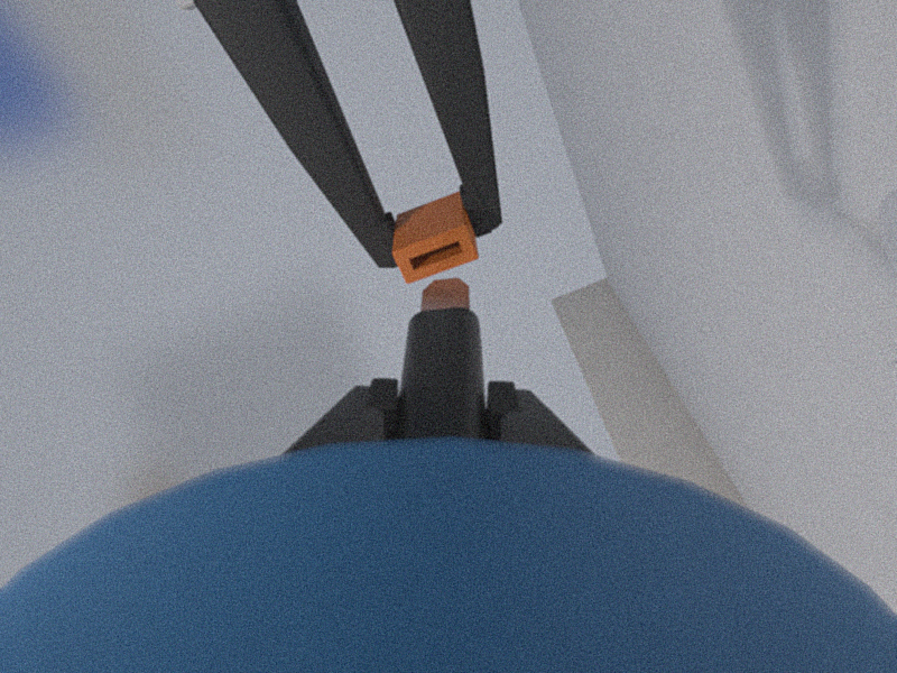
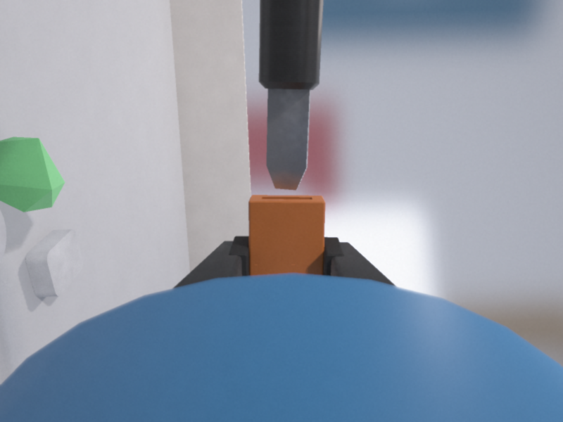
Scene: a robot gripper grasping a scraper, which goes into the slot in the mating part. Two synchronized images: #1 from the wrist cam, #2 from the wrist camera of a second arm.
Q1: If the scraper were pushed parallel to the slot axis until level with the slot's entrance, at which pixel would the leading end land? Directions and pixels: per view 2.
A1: (285, 193)

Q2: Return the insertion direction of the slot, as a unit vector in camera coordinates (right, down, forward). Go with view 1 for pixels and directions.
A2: [-0.03, -0.51, 0.86]

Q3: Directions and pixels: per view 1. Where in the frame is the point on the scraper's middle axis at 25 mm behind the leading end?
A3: (445, 316)

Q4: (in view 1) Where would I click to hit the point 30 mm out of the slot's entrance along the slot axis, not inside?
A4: (437, 301)

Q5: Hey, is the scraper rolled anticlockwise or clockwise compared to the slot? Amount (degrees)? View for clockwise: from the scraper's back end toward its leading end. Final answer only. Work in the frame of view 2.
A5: 14.1 degrees clockwise

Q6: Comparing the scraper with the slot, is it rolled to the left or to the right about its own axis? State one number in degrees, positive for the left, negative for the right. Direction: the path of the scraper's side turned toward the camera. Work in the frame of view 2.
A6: 14.1

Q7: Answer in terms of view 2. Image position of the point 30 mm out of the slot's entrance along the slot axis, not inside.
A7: (287, 104)

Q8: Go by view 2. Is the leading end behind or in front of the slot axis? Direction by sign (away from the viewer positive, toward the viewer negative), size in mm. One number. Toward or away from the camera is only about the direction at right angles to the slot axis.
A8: 8.1

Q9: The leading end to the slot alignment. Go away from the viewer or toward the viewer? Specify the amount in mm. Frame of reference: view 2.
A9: 8.1 mm toward

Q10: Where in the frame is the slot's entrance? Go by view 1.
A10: (435, 255)

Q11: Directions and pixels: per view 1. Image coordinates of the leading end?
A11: (446, 279)

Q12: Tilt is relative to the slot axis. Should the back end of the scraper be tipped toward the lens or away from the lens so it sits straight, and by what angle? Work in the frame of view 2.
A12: Away from the lens, 2.8°

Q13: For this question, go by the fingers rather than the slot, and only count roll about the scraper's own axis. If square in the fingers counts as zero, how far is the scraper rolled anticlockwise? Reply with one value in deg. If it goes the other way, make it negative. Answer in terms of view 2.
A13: 8.3

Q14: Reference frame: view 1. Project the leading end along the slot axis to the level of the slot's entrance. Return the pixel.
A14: (446, 277)

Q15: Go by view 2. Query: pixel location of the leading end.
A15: (285, 189)

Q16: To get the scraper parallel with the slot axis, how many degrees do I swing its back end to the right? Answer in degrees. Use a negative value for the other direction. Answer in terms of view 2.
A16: -1.3

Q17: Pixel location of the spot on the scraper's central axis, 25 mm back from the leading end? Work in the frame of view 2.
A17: (288, 115)

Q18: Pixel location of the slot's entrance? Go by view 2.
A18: (286, 198)

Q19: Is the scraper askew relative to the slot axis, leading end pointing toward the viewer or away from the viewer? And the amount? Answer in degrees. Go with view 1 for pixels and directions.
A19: 2.3 degrees away

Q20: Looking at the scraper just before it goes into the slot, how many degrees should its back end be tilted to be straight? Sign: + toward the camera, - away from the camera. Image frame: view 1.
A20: -2.3°
